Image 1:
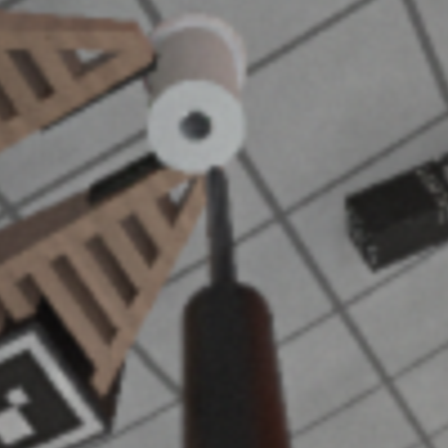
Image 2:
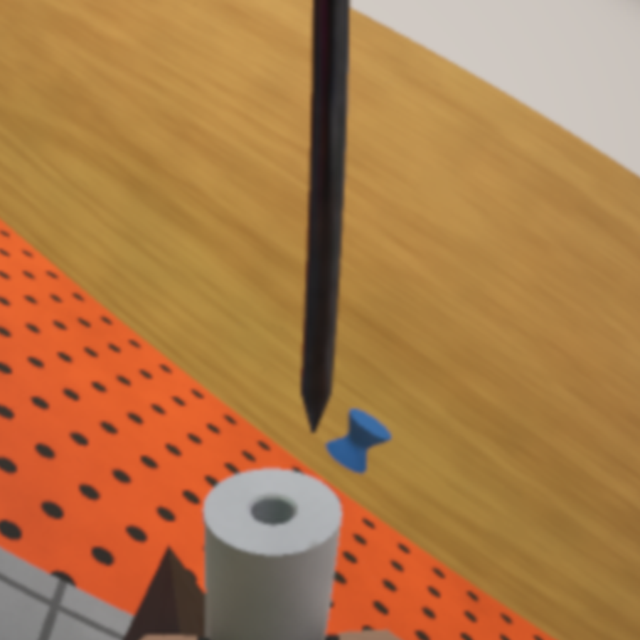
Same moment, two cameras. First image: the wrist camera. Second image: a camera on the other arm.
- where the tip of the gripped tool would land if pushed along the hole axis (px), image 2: [307, 503]
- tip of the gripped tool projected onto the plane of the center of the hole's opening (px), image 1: [213, 145]
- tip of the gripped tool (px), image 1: [214, 166]
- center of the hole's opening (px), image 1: [195, 127]
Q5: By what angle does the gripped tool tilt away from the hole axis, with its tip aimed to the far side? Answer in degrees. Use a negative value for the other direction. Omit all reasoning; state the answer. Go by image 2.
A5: 0
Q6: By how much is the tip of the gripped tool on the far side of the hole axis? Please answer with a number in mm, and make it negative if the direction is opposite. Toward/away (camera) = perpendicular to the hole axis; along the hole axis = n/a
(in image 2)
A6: +0.8
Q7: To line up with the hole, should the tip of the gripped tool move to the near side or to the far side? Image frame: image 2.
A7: near side
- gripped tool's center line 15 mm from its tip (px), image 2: [325, 221]
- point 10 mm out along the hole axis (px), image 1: [197, 159]
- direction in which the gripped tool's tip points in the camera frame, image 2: [0.00, 0.96, 0.27]
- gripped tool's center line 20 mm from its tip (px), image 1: [221, 246]
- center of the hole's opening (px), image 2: [272, 508]
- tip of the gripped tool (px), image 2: [313, 432]
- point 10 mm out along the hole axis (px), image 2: [278, 390]
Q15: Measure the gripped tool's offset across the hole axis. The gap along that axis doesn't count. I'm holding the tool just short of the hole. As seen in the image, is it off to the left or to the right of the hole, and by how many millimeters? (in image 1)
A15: To the right, 1.6 mm
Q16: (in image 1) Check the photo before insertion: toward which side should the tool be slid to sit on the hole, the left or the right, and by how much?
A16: The left, 1.6 mm
